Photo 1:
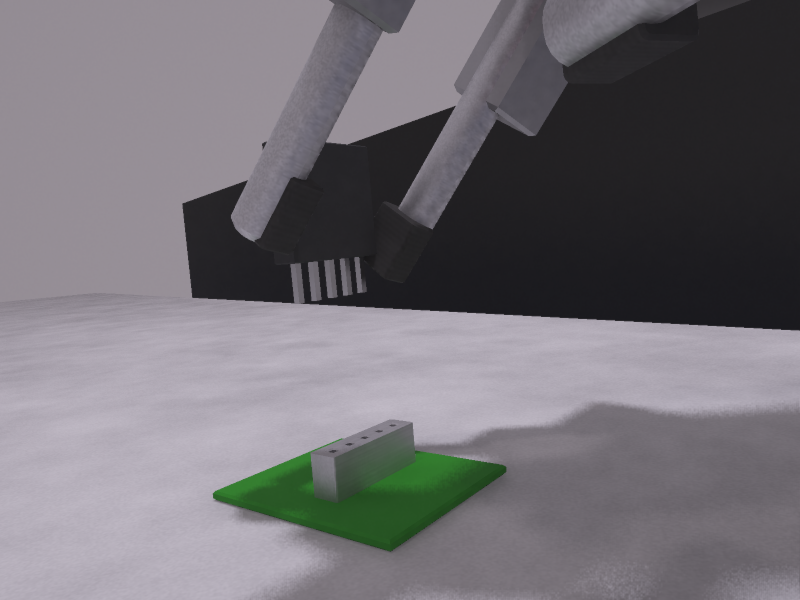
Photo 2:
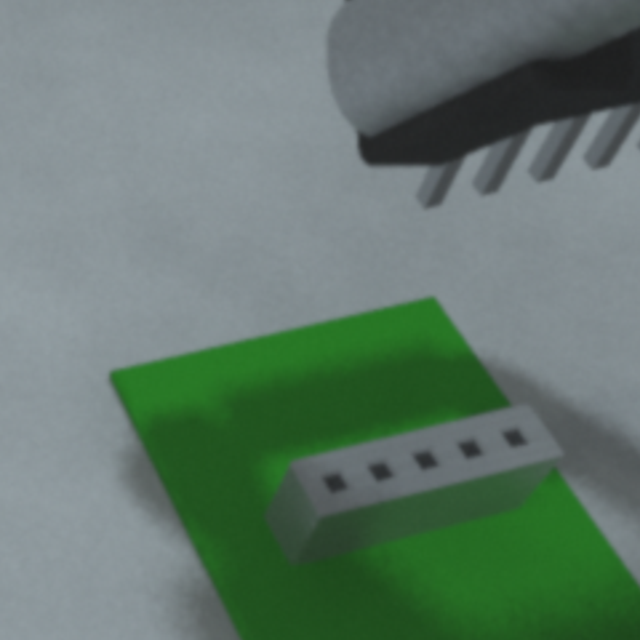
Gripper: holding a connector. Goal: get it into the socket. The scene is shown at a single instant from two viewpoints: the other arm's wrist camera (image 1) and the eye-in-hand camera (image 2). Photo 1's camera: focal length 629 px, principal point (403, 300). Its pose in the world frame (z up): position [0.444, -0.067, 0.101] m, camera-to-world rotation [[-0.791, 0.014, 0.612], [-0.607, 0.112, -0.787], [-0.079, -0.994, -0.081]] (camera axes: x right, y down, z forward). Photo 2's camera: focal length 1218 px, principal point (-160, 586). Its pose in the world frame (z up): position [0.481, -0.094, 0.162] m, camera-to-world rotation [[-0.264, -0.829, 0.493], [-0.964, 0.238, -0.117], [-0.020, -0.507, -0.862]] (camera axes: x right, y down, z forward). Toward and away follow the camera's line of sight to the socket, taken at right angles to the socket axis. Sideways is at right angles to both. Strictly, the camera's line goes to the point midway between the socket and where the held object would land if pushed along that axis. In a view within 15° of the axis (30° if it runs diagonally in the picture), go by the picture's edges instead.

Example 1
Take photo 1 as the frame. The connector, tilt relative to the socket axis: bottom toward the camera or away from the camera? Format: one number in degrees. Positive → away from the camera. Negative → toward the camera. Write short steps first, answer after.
If it were straight, the connector would be seen about 86° from end-on
It's seen about 86° from end-on
Its rear end leans 86 - 86 = 0°
Answer: 0
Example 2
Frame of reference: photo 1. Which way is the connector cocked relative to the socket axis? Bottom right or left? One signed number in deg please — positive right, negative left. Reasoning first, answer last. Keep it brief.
Bottom at (332, 297)
30 mm back along its center line: (319, 163)
If it were straight, that would be at (320, 163)
The difference has a component of 1.2 px left
At about 4.54 px/mm, that's 1.2 / 4.54 = 0.3 mm
Its rear end leans asin(0.3 / 30) = 1° that way, so its bottom points right
Answer: 1
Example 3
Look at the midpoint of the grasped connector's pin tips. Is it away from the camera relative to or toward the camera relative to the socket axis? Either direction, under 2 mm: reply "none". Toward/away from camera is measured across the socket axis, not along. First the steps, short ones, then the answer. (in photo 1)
Photo 1: bottom at (332, 297), socket at (364, 436)
Photo 2: bottom at (540, 175), socket at (426, 458)
Let g be the gap along the axis, d the offset away from photo 1's camera, and s the offset to the right in photo 1
s ≈ -4.4 mm
In photo 1 it looks 31.3 mm out along the axis: 0.96 g + 0.28 d = 31.3
In photo 2 it looks 24.0 mm out along the axis: 0.68 g + 0.73 d + 0.08 s = 24.0
Solving: g = 31.4 mm, d = 4.1 mm
Answer: away
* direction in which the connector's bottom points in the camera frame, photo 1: [0.09, 0.99, 0.09]
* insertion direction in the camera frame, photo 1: [0.08, 0.99, 0.08]
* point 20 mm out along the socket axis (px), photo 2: (516, 323)
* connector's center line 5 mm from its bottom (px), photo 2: (569, 125)
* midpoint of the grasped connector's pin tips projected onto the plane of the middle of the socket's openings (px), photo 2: (397, 414)
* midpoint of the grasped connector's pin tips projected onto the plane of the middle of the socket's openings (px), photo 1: (344, 433)
